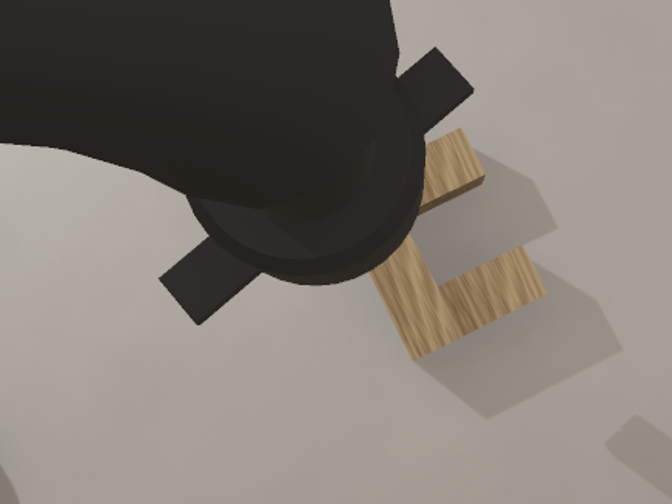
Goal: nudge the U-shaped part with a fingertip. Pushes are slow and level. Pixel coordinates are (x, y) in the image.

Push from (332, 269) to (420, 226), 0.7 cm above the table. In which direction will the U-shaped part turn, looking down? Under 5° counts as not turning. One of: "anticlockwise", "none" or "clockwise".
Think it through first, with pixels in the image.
In the image, it goes mostly right.
The center of mass is at (428, 249).
The push's line passes above the center of mass.
Pushing right, above the center of mass, turns it clockwise.
Answer: clockwise
